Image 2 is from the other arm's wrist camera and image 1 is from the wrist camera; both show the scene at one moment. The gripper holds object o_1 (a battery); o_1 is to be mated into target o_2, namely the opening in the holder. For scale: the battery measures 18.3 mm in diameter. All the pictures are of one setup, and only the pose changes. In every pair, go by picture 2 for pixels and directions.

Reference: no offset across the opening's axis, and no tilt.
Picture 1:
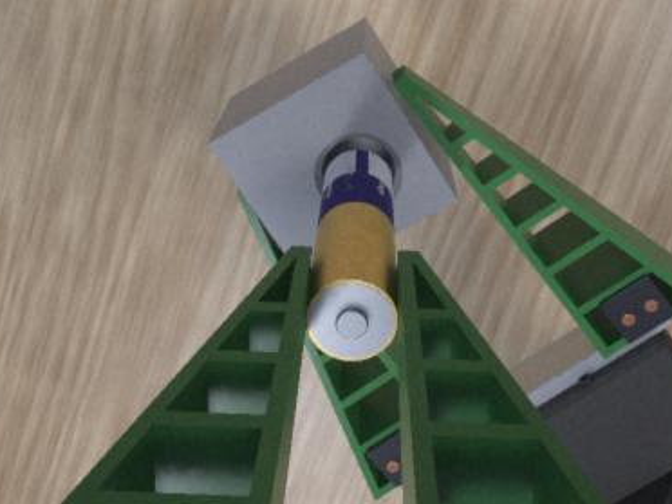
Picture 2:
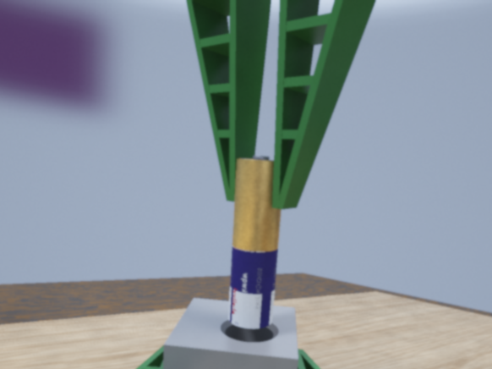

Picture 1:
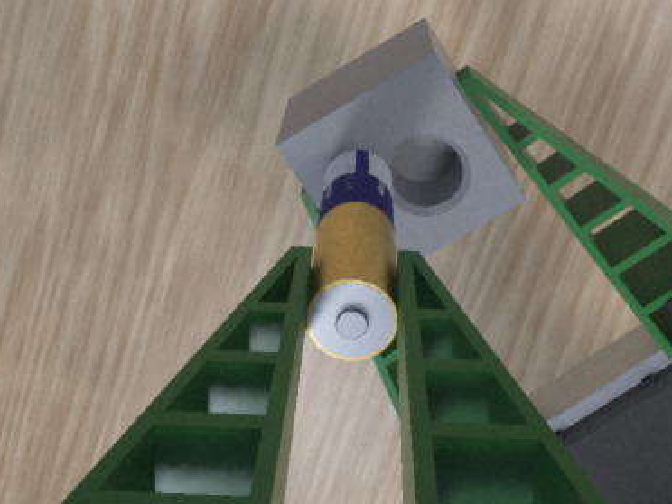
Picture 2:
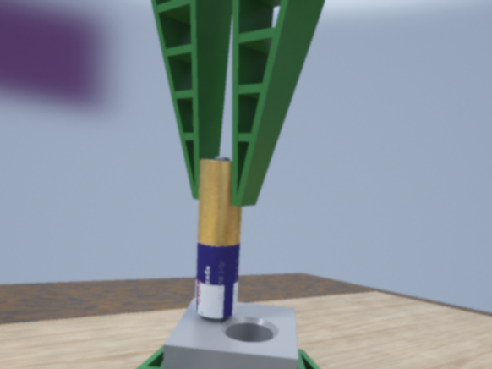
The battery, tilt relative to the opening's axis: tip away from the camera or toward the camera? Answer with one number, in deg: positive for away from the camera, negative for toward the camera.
0
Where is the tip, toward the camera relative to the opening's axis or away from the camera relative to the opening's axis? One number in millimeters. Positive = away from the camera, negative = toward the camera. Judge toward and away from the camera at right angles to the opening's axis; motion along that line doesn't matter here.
11.3
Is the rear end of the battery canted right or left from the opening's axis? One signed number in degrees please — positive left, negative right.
0
